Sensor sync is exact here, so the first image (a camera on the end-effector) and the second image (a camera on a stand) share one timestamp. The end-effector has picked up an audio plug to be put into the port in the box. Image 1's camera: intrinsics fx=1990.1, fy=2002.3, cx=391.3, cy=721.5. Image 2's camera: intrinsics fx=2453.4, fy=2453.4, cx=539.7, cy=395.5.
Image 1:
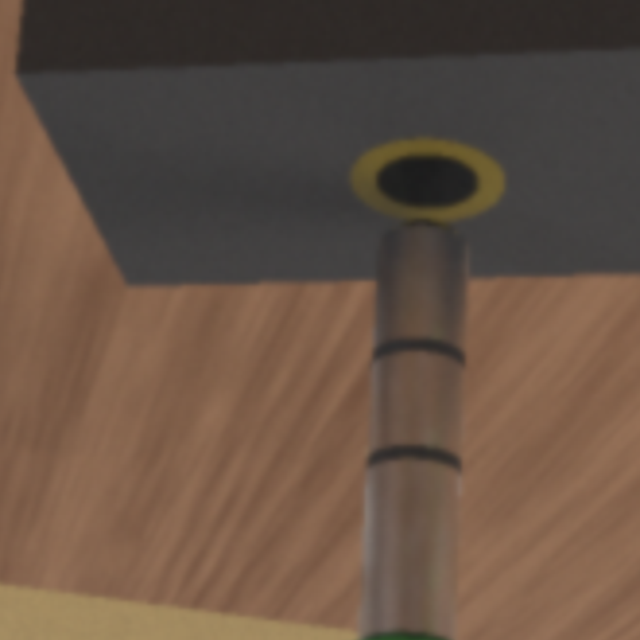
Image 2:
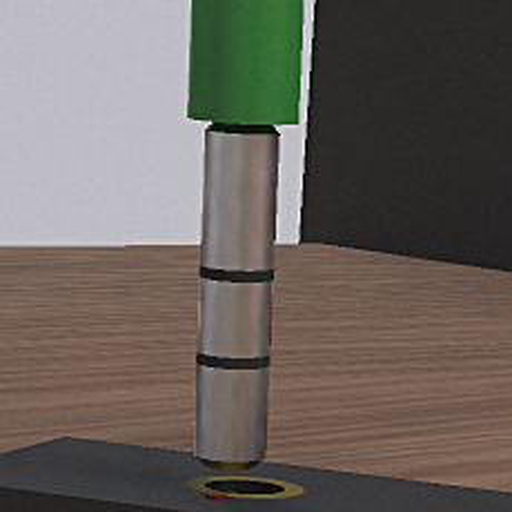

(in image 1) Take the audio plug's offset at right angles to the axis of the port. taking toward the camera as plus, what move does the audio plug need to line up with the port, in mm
+2.9 mm
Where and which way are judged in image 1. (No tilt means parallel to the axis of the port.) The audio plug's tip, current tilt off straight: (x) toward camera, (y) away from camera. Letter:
x
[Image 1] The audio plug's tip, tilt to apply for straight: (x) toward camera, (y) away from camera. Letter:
y
